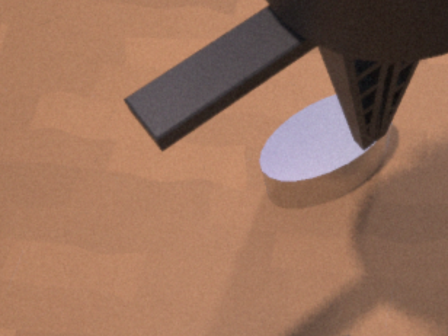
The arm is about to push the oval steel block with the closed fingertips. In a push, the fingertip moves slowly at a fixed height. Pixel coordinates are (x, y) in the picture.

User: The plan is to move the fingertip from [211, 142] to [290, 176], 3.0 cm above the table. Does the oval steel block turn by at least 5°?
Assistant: Yes
